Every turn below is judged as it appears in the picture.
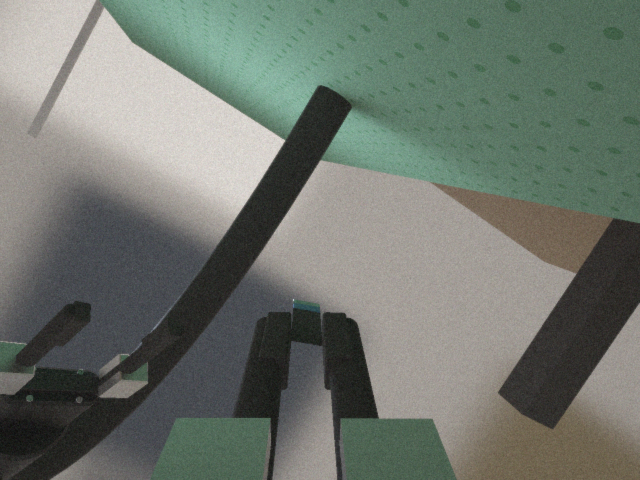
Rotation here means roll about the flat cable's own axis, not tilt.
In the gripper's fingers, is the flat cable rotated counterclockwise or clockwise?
clockwise
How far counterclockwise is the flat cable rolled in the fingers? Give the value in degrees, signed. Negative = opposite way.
-11
